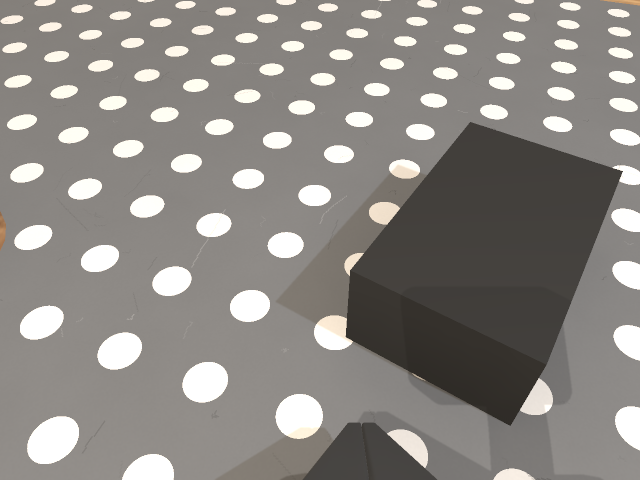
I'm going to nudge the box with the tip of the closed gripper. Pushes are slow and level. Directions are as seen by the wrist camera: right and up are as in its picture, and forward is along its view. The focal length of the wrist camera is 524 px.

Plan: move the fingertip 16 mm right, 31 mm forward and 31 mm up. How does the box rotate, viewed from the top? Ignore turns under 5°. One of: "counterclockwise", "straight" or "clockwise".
clockwise

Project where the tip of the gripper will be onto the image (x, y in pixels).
[405, 300]

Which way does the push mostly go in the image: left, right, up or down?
up
